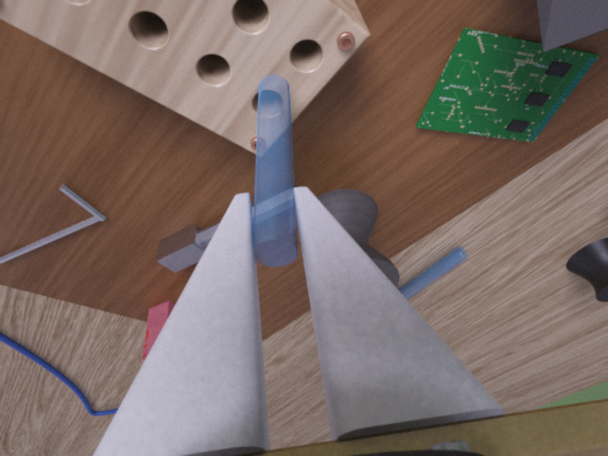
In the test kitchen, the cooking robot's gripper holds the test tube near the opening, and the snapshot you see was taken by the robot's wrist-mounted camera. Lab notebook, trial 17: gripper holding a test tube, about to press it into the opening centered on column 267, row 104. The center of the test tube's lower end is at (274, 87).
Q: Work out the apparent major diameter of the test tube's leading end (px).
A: 28
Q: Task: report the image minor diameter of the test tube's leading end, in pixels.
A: 25
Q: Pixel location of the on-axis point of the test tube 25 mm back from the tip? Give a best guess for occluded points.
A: (274, 139)
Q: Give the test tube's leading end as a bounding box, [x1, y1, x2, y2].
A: [260, 74, 288, 99]
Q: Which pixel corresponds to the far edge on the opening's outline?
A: (269, 116)
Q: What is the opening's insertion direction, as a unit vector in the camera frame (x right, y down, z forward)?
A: [-0.12, -0.76, 0.64]
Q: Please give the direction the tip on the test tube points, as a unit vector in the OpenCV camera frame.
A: [-0.05, -0.76, 0.65]
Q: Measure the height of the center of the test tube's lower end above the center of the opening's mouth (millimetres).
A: 7.1
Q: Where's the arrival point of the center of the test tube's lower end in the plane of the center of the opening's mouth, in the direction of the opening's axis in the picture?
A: (272, 74)
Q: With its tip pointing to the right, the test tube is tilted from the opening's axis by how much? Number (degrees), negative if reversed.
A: +3.8
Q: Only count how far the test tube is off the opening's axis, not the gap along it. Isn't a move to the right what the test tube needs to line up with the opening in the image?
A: No
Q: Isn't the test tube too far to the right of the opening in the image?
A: Yes
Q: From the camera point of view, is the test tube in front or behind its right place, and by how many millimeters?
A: In front, 10.1 mm
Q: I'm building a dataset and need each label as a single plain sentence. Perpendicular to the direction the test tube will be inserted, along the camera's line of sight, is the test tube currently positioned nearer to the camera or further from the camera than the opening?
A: It is positioned nearer to the camera.
